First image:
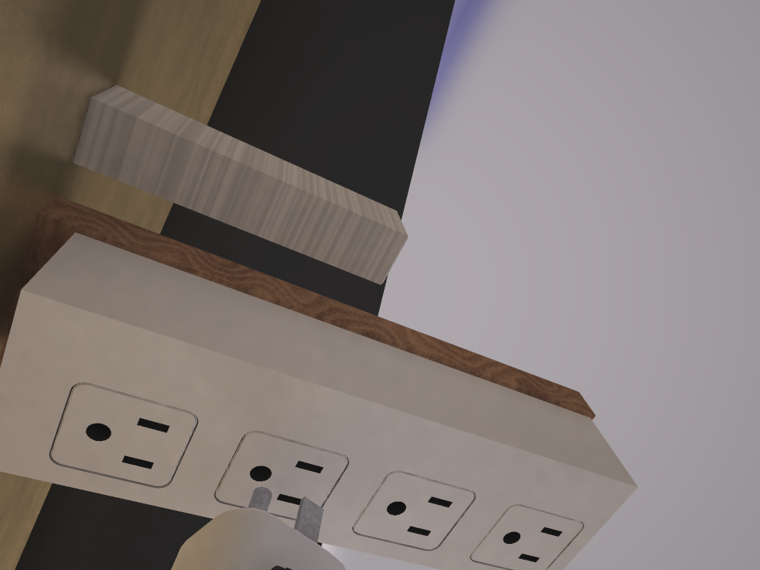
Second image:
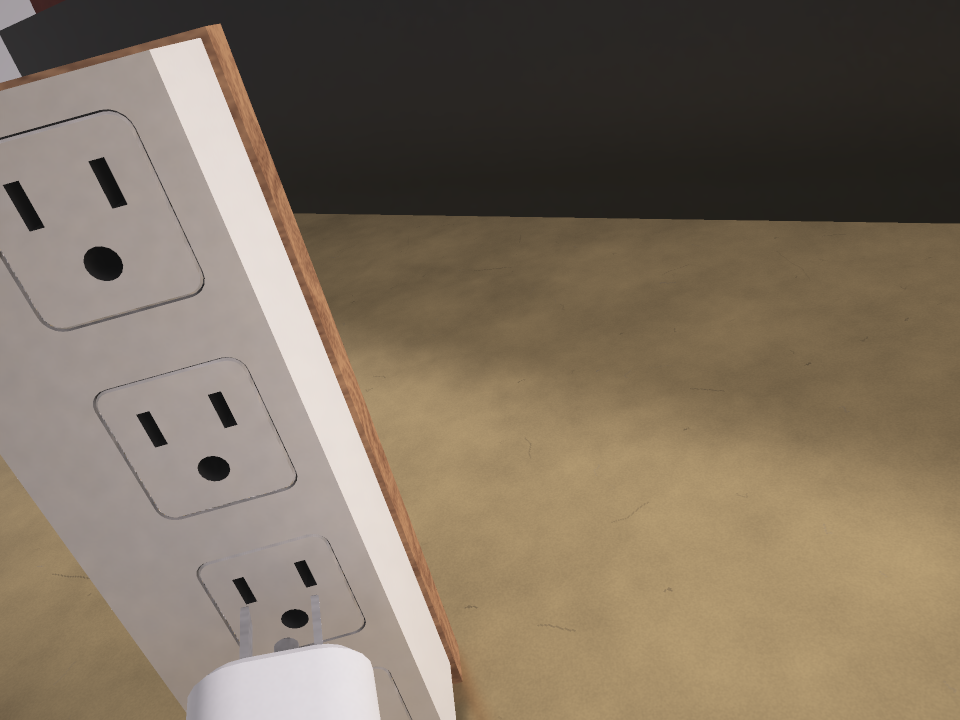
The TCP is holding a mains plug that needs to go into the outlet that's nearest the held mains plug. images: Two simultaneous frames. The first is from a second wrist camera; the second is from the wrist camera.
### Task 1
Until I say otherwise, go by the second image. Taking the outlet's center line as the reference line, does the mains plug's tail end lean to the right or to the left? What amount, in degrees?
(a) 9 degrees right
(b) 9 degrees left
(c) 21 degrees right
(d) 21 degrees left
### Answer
a
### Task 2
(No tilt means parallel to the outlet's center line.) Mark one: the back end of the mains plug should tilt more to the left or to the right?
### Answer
left
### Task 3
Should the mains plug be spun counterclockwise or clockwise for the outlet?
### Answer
Counterclockwise
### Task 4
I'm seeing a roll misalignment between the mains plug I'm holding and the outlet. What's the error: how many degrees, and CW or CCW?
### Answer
16° CW
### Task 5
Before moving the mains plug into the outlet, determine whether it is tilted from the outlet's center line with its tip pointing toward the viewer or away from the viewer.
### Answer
toward
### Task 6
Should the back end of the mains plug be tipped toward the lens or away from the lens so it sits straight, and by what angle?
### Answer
Toward the lens, 6°
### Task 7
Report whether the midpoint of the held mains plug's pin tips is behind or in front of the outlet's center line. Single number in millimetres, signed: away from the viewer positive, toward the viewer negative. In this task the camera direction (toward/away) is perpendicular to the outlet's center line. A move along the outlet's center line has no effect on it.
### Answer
-1
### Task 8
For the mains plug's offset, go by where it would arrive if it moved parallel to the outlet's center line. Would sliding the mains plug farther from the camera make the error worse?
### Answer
No
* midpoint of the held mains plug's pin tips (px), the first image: (281, 504)
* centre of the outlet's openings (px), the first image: (281, 479)
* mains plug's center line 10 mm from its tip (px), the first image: (271, 538)
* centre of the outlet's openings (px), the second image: (284, 599)
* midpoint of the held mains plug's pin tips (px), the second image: (283, 625)
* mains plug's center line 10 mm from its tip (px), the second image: (285, 673)
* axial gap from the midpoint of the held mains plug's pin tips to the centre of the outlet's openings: 7 mm
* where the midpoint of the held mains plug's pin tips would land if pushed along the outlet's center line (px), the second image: (288, 597)
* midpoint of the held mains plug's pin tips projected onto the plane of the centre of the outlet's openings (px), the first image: (282, 481)
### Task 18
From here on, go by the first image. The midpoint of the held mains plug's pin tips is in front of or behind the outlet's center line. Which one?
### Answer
behind
